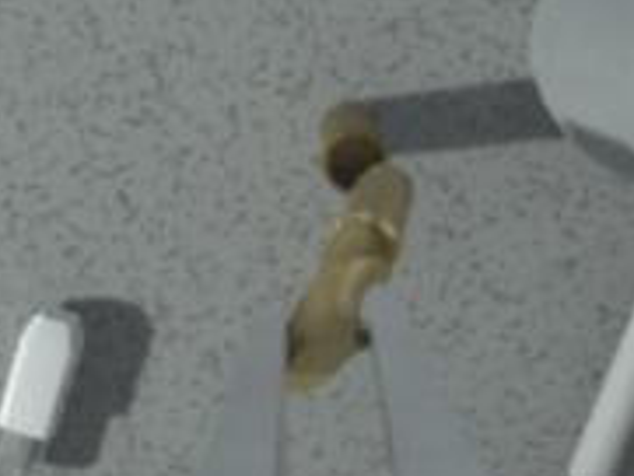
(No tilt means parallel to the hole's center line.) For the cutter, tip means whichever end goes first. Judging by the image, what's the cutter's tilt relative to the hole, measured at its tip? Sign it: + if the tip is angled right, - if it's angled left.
9°
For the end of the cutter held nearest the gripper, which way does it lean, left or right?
left
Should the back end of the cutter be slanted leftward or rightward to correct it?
It should be slanted rightward.
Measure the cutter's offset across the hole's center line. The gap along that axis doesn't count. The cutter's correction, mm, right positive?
-4.6 mm
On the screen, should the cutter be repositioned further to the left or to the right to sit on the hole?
It should be repositioned further to the left.
